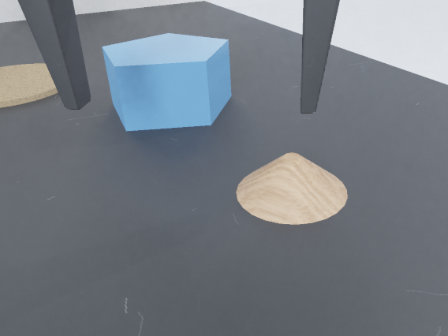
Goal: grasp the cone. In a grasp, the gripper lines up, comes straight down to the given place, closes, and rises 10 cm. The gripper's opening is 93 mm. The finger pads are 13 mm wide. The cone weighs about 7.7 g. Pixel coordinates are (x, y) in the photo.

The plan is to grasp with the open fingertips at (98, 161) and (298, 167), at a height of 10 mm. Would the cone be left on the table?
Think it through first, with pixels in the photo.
Way in: a finger hits the cone at (299, 156).
Answer: Yes
